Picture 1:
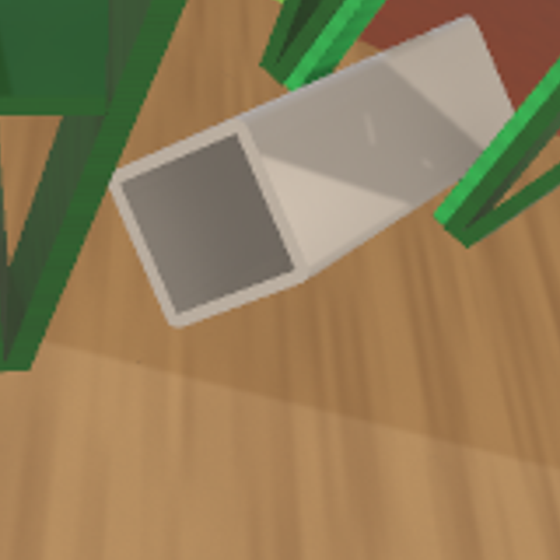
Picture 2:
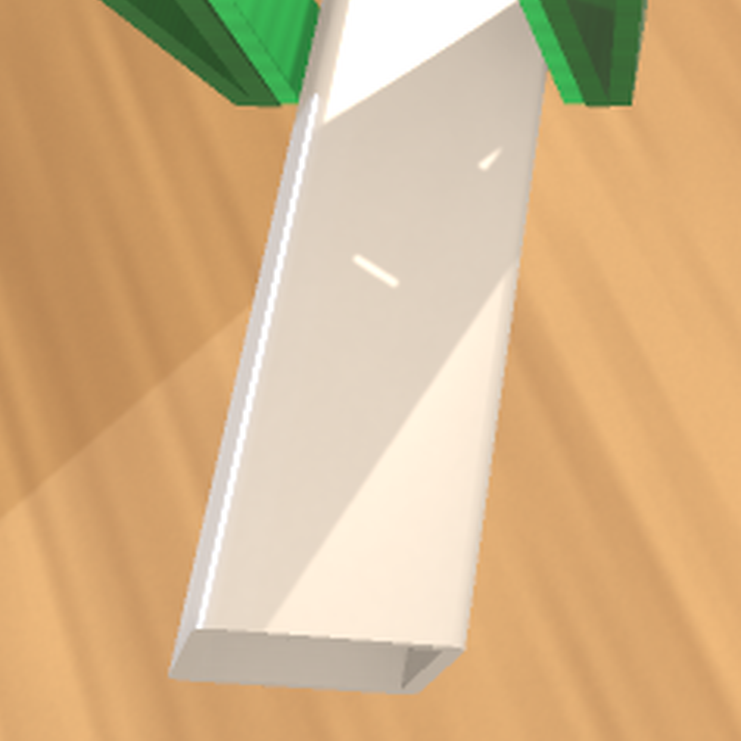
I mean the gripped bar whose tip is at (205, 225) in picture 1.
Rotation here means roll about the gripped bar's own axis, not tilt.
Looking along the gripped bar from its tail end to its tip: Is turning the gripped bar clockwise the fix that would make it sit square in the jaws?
yes

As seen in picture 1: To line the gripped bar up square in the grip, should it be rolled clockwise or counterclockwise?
counterclockwise

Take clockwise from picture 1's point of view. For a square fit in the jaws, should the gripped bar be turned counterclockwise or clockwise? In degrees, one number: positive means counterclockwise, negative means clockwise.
28.3
